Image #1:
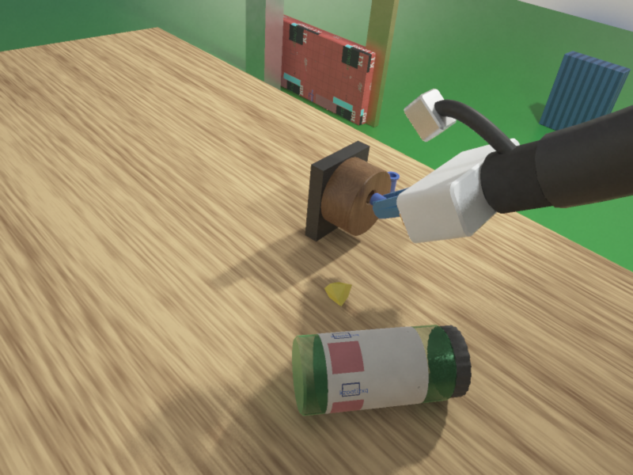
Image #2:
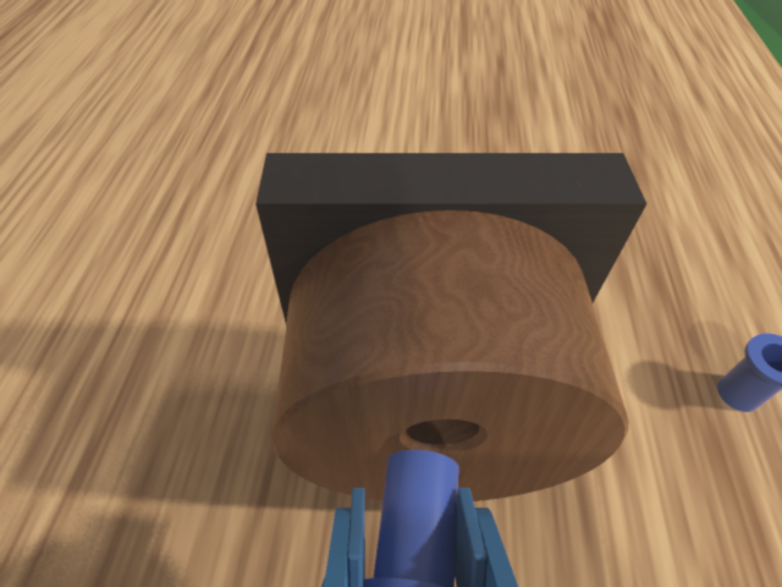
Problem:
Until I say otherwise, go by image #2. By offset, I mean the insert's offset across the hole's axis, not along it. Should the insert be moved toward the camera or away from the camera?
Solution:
away from the camera
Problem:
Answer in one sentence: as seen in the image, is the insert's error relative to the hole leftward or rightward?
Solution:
Its error is leftward.
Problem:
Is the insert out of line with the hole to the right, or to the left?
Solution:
left
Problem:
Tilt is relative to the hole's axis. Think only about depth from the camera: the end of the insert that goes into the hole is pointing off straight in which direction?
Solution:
Away from the camera
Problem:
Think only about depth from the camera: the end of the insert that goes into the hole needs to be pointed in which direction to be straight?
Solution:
Toward the camera
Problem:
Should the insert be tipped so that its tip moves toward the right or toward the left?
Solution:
Its tip should move toward the left.
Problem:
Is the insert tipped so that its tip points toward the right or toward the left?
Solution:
Its tip points toward the right.
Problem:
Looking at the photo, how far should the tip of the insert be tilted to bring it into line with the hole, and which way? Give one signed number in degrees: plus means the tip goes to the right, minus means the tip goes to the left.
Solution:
-7°
